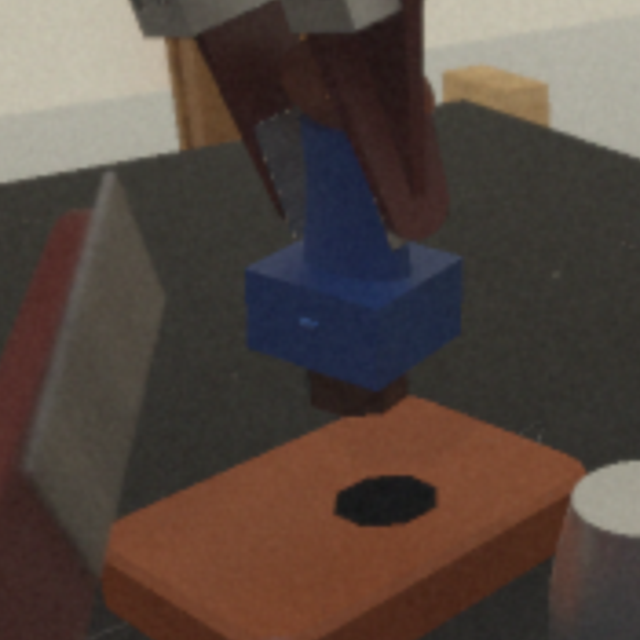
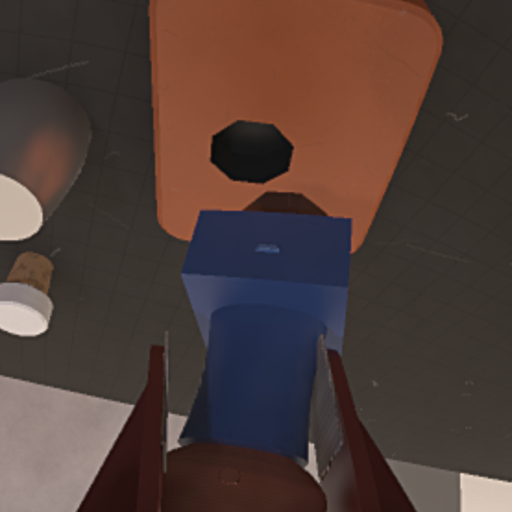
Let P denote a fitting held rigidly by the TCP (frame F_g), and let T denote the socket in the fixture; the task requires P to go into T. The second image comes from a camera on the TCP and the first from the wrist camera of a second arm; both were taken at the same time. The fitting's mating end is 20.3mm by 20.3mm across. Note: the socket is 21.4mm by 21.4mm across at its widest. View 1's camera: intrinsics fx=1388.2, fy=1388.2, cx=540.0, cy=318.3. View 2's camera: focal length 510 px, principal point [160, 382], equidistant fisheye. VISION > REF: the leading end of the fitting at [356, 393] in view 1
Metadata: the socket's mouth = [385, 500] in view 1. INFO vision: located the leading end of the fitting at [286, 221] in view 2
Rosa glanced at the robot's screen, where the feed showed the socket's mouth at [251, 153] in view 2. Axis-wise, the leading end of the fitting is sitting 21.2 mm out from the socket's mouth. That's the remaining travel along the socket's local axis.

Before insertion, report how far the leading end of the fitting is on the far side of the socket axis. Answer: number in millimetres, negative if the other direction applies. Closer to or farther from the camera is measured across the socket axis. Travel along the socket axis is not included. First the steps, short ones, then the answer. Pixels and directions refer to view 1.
View 1: leading end at [356, 393], socket at [385, 500]
View 2: leading end at [286, 221], socket at [251, 153]
Let g be the gap along the axis, d the offset away from view 1's camera, and s the offset to the right in view 1
s ≈ -4.1 mm
In view 1 it looks 22.8 mm out along the axis: 0.87 g + 0.49 d = 22.8
In view 2 it looks 9.3 mm across the axis (right is positive): 0.73 d - 0.68 s = 9.3
Solving: g = 21.2 mm, d = 8.9 mm
Answer: 8.9
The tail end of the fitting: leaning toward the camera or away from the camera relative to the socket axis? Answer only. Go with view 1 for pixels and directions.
toward
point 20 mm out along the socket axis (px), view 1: [378, 414]
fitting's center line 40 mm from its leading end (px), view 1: [355, 216]
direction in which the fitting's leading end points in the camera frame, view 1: [-0.06, 0.90, 0.44]
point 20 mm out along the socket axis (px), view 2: [248, 205]
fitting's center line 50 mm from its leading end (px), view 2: [250, 411]
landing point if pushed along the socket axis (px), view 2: [285, 165]
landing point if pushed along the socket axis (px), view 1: [364, 482]
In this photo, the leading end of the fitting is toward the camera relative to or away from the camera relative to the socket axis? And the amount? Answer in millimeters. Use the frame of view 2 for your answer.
away, 3.6 mm
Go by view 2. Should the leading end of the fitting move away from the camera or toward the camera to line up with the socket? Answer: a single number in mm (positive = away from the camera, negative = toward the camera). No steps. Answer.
-3.6
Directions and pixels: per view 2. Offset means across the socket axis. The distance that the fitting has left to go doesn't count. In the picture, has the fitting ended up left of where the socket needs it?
No
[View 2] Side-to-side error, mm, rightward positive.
9.1 mm
